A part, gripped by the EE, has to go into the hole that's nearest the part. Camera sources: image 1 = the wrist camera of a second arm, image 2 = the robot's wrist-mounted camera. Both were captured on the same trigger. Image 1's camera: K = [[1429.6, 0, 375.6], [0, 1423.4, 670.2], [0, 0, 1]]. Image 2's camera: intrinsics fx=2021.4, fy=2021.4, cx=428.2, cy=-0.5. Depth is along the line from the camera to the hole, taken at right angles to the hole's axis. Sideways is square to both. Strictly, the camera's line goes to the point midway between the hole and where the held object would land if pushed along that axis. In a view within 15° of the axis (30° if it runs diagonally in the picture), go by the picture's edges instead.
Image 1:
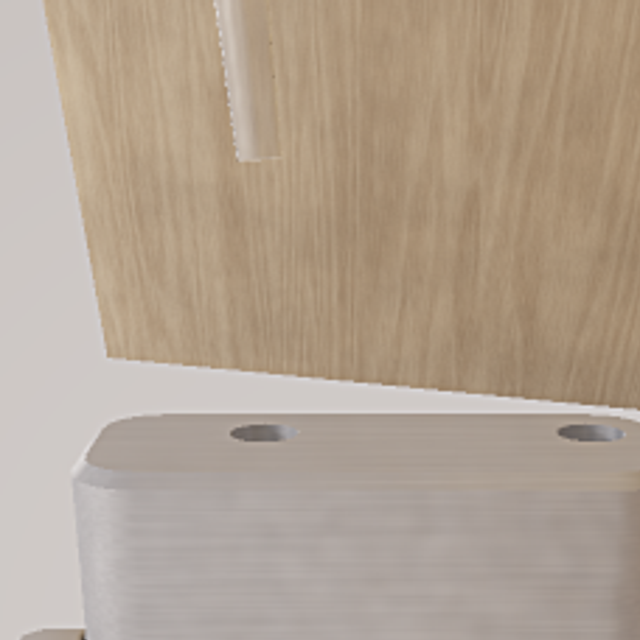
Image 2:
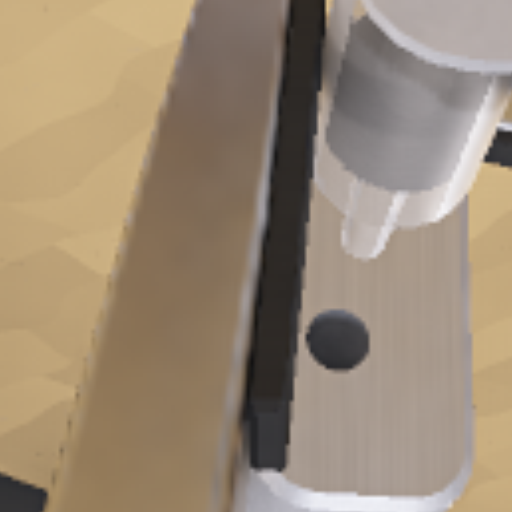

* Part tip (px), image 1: [259, 159]
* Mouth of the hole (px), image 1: [264, 432]
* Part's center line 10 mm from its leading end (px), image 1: [244, 28]
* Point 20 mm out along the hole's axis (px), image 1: [256, 194]
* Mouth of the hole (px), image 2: [338, 339]
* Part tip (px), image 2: [363, 237]
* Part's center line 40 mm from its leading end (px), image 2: [425, 40]
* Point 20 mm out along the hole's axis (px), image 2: [387, 254]
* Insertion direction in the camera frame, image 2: [-0.24, 0.50, 0.83]
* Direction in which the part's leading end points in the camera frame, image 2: [-0.13, 0.43, 0.90]
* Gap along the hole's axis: 2.25 cm
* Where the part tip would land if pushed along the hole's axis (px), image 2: [310, 335]
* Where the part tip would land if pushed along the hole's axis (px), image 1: [268, 425]
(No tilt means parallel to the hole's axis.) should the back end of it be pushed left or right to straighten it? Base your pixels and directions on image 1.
right
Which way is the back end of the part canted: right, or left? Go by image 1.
It's canted left.
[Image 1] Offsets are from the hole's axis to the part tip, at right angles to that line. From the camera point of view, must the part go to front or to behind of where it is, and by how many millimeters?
To front, 2.6 mm
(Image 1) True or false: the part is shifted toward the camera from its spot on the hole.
False
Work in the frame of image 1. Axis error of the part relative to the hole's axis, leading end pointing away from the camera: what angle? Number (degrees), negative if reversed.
-7
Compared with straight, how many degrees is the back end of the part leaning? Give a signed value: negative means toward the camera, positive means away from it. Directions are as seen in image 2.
-8°
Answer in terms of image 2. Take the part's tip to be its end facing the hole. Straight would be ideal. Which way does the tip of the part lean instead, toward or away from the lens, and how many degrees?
Away from the lens, 8°
